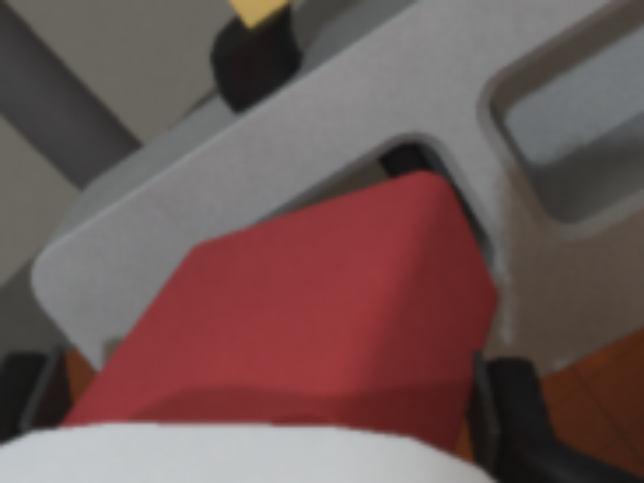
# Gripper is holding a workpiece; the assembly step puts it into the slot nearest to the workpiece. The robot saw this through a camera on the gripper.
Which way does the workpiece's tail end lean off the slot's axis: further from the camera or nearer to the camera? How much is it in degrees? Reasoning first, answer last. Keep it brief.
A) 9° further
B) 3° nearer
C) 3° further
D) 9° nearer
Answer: Leading end at [336, 279]
30 mm back along its center line: [272, 401]
If it were straight, that would be at [328, 379]
The difference has a component of 31.3 px further from the camera
At about 6.58 px/mm, that's 31.3 / 6.58 = 4.8 mm
Its tail end leans asin(4.8 / 30) = 9° that way, so its leading end points nearer to the camera
=> A

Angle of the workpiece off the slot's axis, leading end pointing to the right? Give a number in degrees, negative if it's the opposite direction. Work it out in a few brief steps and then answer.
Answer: Leading end at [336, 279]
30 mm back along its center line: [272, 401]
If it were straight, that would be at [328, 379]
The difference has a component of 54.7 px to the left
At about 7.71 px/mm, that's 54.7 / 7.71 = 7.1 mm
Its tail end leans asin(7.1 / 30) = 14° that way, so its leading end points to the right
=> 14

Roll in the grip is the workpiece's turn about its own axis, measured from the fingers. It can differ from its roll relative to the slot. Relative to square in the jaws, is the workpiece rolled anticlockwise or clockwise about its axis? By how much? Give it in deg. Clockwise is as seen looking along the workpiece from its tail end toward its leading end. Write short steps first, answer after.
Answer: Across its leading end, its midline runs from [299, 209] to [370, 343]
Square in the fingers, that would run from [337, 207] to [335, 344]
So it's rolled about 27° anticlockwise
=> 27° anticlockwise

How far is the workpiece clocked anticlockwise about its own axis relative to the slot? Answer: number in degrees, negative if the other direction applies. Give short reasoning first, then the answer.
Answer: Across its leading end, its midline runs from [299, 209] to [370, 343]
Matched to the slot, that would run from [290, 213] to [379, 341]
So it's rolled about 8° clockwise
=> -8

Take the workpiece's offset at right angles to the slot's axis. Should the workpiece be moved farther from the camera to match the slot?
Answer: Yes
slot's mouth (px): [337, 277]
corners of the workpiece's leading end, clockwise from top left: [177, 249], [441, 163], [507, 311], [251, 372]
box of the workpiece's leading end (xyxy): [177, 163, 507, 372]
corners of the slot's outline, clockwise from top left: [174, 285], [423, 133], [507, 268], [265, 401]
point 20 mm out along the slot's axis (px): [333, 336]
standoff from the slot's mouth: 7.6 mm
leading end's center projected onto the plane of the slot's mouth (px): [337, 258]
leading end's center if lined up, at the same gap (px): [336, 298]
